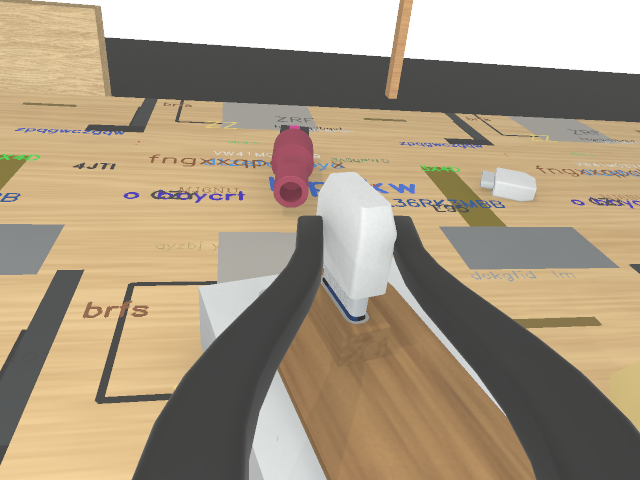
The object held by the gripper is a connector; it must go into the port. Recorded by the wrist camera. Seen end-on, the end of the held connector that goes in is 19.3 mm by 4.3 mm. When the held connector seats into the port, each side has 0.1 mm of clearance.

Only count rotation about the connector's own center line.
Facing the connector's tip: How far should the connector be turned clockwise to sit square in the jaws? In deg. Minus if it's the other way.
-22
